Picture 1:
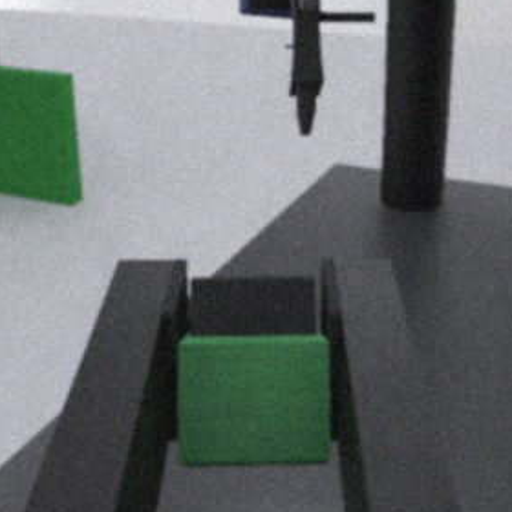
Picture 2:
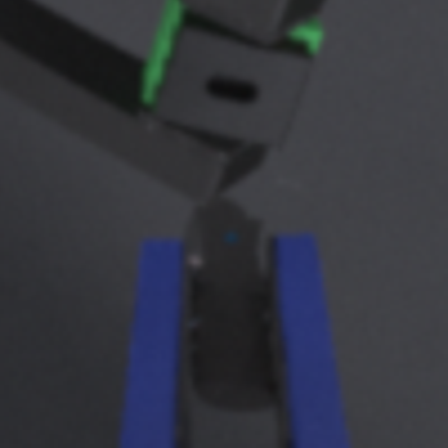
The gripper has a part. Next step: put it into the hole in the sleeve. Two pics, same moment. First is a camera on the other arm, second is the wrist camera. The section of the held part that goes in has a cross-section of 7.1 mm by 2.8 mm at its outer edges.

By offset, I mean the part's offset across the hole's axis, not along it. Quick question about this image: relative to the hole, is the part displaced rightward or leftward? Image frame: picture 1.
It's displaced rightward.
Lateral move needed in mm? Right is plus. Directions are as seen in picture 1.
-8 mm
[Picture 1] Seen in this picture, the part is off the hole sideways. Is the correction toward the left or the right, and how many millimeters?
Toward the left, 8 mm
